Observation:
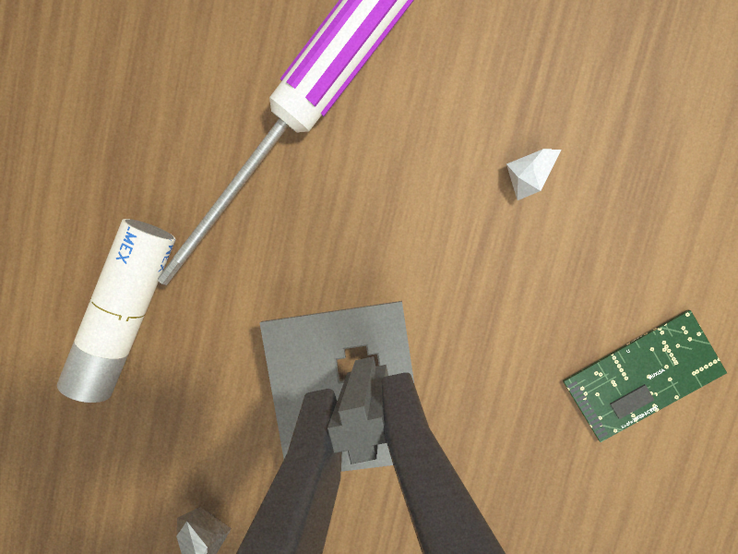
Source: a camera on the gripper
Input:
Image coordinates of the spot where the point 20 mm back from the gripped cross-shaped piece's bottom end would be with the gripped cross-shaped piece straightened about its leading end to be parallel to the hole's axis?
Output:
(365, 399)
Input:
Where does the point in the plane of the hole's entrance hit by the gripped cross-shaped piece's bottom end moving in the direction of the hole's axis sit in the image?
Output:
(370, 367)
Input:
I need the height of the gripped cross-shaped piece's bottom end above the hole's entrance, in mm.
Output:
11 mm
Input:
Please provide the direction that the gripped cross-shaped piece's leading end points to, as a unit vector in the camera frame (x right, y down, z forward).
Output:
[0.06, -0.09, 0.99]
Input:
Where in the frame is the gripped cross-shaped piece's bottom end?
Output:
(368, 377)
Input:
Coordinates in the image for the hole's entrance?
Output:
(358, 368)
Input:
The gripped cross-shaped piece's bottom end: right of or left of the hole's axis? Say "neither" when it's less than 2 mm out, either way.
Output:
right
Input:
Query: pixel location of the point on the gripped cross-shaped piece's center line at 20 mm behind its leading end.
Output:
(364, 399)
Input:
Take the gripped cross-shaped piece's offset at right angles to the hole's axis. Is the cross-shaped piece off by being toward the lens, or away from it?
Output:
Toward the lens, 1 mm.
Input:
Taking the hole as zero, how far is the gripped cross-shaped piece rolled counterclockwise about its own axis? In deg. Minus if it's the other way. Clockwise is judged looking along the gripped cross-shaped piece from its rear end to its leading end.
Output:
4
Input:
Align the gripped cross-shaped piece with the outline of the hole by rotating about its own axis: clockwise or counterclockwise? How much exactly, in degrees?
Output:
clockwise, 4°
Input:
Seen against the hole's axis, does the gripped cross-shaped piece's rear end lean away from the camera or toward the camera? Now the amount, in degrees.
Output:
0°
